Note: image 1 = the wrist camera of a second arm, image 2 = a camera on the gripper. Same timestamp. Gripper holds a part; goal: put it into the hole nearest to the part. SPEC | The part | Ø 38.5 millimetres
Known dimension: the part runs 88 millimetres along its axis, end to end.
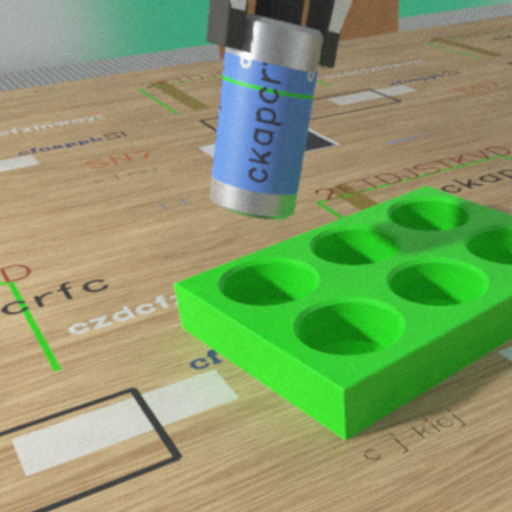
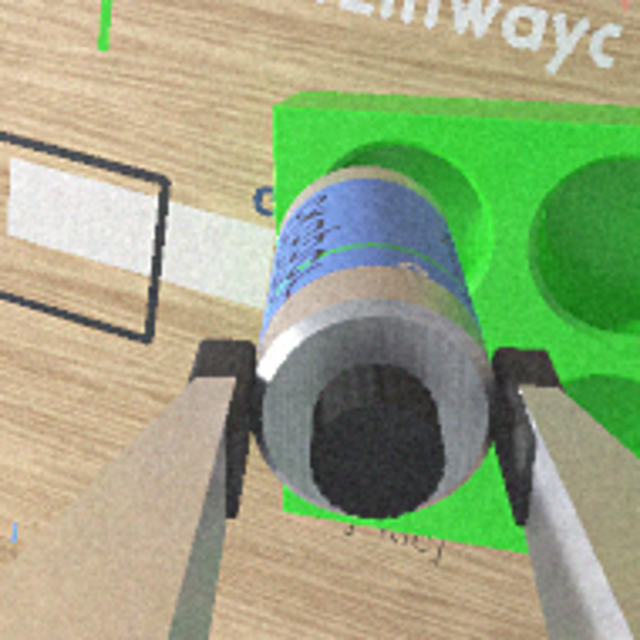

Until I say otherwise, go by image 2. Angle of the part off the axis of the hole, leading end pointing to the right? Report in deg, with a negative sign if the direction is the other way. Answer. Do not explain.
-17
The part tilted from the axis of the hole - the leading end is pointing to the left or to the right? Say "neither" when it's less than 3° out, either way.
Left
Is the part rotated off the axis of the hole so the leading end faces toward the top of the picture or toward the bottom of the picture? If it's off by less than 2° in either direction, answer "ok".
ok
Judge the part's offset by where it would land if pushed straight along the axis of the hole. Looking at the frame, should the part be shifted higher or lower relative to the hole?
Lower
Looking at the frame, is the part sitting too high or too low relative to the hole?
Too high
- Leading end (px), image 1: (252, 208)
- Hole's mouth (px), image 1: (269, 280)
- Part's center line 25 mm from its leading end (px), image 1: (259, 151)
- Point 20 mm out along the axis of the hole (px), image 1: (264, 241)
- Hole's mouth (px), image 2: (399, 232)
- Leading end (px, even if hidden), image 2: (364, 247)
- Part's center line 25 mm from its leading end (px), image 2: (367, 290)
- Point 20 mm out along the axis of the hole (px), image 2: (379, 257)
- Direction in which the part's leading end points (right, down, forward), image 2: [0.00, -0.37, 0.93]
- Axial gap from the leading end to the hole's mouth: 34 mm
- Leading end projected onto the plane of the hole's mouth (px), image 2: (399, 205)
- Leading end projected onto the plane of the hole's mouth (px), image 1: (260, 275)
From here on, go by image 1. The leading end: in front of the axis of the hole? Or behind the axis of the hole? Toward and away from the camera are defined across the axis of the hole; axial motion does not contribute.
Behind
